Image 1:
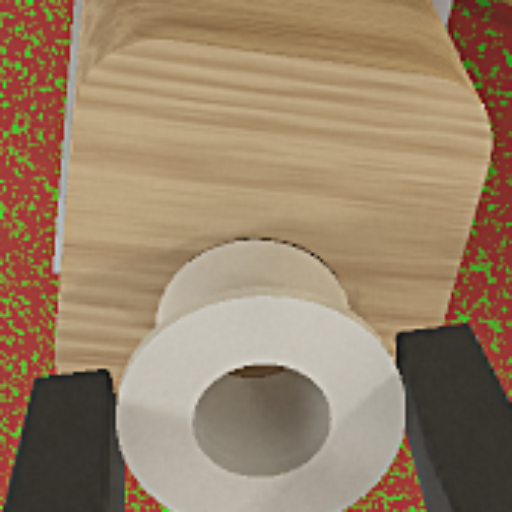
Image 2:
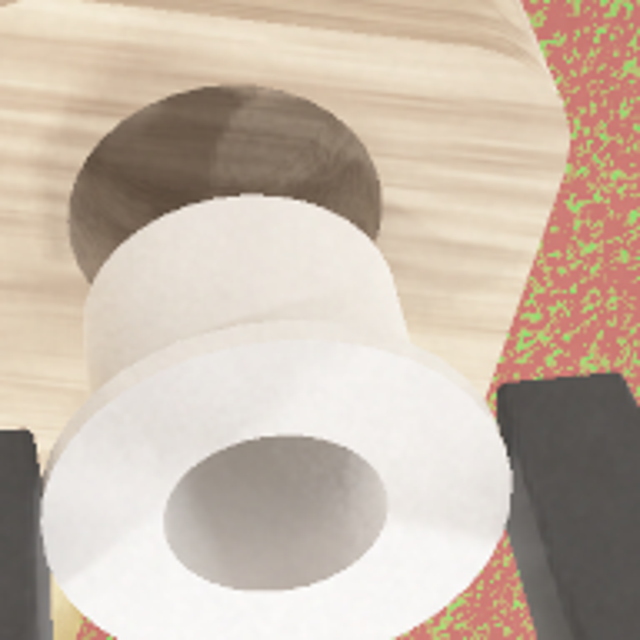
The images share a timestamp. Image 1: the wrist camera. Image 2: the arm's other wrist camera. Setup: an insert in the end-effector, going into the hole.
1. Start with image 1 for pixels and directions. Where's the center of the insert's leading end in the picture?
(253, 326)
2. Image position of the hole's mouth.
(254, 320)
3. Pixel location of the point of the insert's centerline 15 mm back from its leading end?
(259, 391)
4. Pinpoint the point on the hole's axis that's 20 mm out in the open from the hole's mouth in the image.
(266, 410)
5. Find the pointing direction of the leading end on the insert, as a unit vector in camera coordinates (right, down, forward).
[-0.08, -0.58, 0.81]
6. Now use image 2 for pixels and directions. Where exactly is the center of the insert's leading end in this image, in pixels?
(238, 319)
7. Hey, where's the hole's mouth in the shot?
(224, 217)
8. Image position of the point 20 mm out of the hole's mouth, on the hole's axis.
(249, 377)
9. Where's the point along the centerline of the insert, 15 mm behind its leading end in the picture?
(263, 453)
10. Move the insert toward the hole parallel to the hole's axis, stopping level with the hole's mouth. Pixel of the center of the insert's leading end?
(229, 259)
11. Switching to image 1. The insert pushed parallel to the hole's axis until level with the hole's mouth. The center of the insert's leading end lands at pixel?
(249, 293)
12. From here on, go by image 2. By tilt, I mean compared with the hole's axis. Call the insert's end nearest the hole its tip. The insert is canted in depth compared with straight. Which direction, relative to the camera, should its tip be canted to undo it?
Away from the camera
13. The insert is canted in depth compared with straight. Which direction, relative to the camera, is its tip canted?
Toward the camera
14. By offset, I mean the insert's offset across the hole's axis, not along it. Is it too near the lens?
No
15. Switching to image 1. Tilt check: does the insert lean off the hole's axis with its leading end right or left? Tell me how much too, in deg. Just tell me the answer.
1° right
